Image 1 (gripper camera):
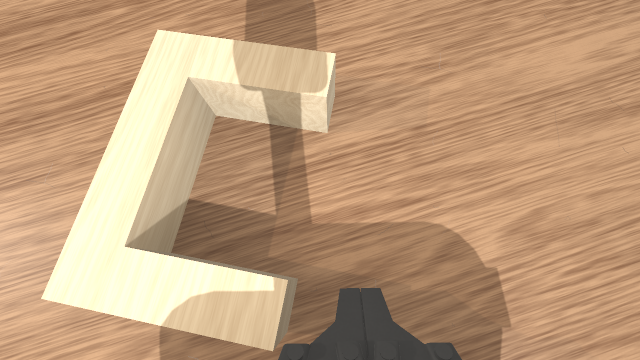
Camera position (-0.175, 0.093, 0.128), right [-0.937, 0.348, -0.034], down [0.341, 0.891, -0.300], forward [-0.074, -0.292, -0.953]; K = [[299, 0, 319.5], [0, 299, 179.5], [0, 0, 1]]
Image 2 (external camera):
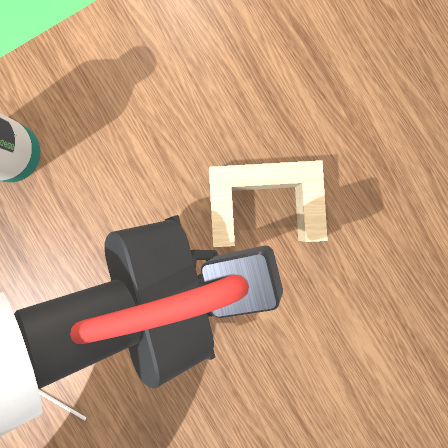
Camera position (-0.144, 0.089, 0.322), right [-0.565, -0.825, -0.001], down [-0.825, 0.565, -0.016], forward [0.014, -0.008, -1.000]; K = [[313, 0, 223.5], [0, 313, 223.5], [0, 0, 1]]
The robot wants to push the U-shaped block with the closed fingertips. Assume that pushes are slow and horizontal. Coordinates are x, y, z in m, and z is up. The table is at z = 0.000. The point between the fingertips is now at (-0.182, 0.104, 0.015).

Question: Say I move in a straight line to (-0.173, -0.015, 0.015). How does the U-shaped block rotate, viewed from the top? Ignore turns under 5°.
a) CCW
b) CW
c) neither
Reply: a

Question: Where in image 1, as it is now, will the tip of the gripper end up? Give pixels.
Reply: (244, 48)

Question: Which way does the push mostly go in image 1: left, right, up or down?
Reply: up

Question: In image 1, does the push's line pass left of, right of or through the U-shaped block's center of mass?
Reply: Right of it

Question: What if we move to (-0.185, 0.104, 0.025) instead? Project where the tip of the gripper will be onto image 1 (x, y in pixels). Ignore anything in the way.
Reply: (371, 296)
